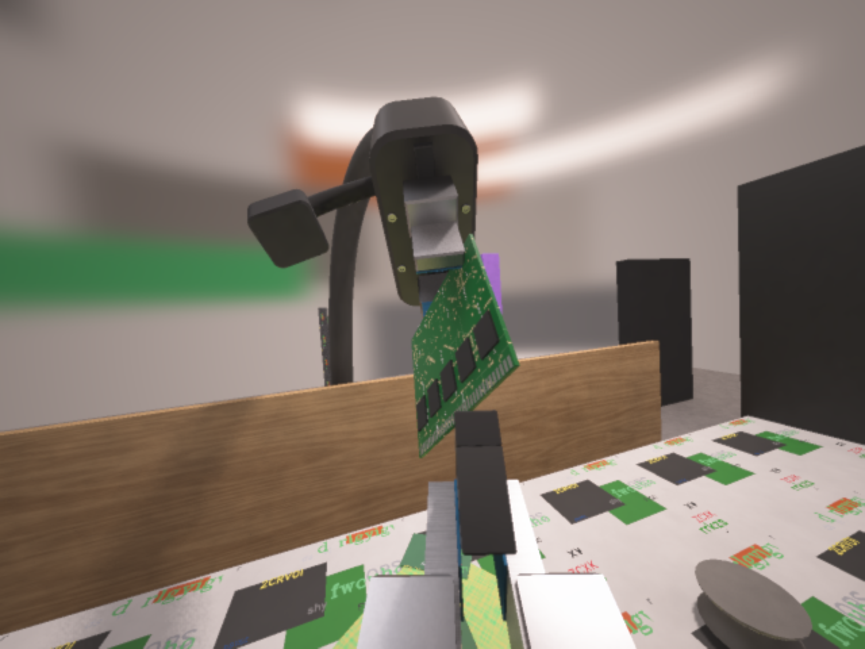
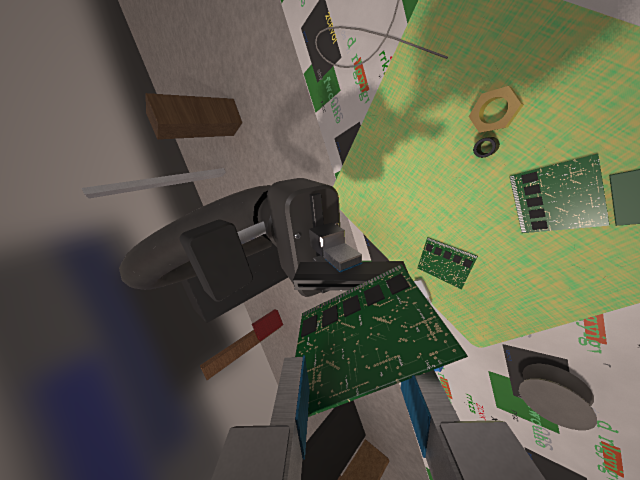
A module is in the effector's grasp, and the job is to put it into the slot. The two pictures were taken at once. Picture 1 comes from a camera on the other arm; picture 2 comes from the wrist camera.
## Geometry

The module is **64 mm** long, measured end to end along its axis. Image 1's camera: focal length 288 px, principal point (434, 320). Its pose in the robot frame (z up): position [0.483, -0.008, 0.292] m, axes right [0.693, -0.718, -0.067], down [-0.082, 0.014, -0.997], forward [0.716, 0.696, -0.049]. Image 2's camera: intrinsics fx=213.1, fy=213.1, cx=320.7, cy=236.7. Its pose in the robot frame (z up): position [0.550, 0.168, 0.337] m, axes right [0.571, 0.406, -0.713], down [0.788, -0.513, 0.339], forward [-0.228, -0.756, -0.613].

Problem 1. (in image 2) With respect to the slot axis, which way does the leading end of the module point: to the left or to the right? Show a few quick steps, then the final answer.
Leading end at (349, 290)
50 mm back along its center line: (362, 359)
If it were straight, that would be at (349, 367)
The difference has a component of 12.3 px to the right
At about 2.41 px/mm, that's 12.3 / 2.41 = 5.1 mm
Its tail end leans asin(5.1 / 50) = 6° that way, so its leading end points to the left
So: left
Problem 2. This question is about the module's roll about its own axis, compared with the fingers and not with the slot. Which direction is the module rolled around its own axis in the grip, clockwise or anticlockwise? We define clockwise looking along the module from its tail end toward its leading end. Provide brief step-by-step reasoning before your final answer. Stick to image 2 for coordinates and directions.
Across its leading end, its midline runs from (304, 312) to (399, 266)
Square in the fingers, that would run from (296, 293) to (404, 287)
So it's rolled about 27° anticlockwise
So: anticlockwise
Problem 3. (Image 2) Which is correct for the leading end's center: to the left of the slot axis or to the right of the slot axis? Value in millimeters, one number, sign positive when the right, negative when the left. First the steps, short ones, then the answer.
Leading end at (349, 290), slot at (350, 285)
Gap along the axis ≈ 8.8 mm
Pushed straight in, it lands at (349, 282)
Its miss has a component of 0.1 px to the left
Scale that way ≈ 1.49 px/mm
Offset = 0.1 / 1.49 = 0.1 mm
So: -0.1
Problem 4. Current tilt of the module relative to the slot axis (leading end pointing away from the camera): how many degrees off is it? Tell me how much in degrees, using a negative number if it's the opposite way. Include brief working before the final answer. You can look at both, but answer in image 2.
If it were straight, the module would be seen about 39° from end-on
It's seen about 34° from end-on
Its tail end leans 39 - 34 = 5° nearer to the camera, so its leading end points further from the camera
So: 5
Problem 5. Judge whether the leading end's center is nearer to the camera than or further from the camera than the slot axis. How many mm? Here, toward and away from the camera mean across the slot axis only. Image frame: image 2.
3.0 mm nearer
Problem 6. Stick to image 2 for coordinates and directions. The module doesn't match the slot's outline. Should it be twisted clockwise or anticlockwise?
clockwise
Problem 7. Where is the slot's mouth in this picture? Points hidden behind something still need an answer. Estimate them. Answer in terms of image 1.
(469, 450)
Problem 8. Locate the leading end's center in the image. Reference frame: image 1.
(457, 423)
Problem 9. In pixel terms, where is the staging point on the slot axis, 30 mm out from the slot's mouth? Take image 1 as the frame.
(462, 366)
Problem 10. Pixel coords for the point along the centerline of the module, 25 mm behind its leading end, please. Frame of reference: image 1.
(447, 362)
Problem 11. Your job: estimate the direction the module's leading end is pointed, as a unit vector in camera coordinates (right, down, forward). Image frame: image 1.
[0.11, 0.74, -0.67]
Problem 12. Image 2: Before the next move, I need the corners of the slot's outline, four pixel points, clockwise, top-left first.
(298, 283), (405, 284), (405, 287), (298, 286)
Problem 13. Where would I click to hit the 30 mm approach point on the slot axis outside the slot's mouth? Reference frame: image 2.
(349, 320)
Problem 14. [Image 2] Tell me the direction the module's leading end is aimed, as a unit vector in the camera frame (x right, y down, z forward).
[0.03, -0.33, 0.94]
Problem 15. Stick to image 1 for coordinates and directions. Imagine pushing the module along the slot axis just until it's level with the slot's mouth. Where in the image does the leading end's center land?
(459, 450)
